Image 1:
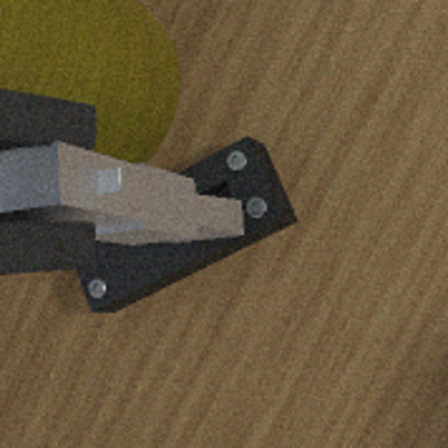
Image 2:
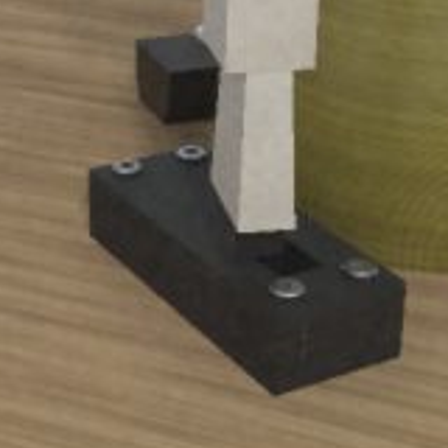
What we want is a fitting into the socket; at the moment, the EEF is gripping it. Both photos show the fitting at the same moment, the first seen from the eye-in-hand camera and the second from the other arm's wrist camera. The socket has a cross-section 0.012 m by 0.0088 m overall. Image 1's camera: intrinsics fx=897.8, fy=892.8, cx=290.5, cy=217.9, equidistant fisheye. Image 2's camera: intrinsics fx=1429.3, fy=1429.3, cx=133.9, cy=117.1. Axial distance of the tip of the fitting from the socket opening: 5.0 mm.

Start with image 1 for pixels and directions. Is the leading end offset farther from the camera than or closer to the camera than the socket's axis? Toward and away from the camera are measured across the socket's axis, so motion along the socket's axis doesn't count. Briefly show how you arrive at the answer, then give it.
Image 1: leading end at (216, 224), socket at (213, 203)
Image 2: leading end at (249, 241), socket at (283, 257)
Let g be the gap along the axis, d the offset away from image 1's camera, and s the offset downward in image 1
s ≈ 5.4 mm
In image 1 it looks -2.5 mm out along the axis: 0.41 g + 0.91 d - 0.02 s = -2.5
In image 2 it looks 2.3 mm out along the axis: 0.89 g + 0.46 d + 0.02 s = 2.3
Solving: g = 5.0 mm, d = -4.9 mm
Final answer: Closer
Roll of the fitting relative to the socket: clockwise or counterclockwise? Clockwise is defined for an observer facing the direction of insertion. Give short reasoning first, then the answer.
Across its leading end, its midline runs from (215, 210) to (217, 237)
Matched to the socket, that would run from (211, 211) to (221, 236)
So it's rolled about 20° clockwise
Final answer: Clockwise
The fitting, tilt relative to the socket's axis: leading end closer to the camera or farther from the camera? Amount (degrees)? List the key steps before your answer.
If it were straight, the fitting would be seen about 23° from end-on
It's seen about 23° from end-on
Its back end leans 23 - 23 = 0°
Final answer: 0 degrees
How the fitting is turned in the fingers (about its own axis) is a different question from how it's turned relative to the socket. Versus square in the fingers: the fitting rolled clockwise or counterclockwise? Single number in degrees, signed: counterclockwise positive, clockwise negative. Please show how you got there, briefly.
Across its leading end, its midline runs from (215, 210) to (217, 237)
Square in the fingers, that would run from (217, 210) to (216, 238)
So it's rolled about 6° counterclockwise
Final answer: 6
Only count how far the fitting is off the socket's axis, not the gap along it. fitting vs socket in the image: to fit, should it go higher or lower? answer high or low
high
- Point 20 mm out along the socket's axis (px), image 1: (182, 195)
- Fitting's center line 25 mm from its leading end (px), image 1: (177, 215)
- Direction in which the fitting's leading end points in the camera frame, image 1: [0.31, 0.09, 0.95]
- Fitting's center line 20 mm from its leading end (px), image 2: (253, 129)
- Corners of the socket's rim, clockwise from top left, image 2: (242, 248), (284, 237), (325, 266), (281, 278)
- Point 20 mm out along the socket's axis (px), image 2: (288, 148)
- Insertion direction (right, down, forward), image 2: [0.00, 0.93, 0.38]
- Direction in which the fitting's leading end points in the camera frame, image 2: [0.00, 0.93, 0.38]
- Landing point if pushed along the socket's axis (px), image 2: (248, 267)
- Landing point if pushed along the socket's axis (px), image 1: (223, 225)
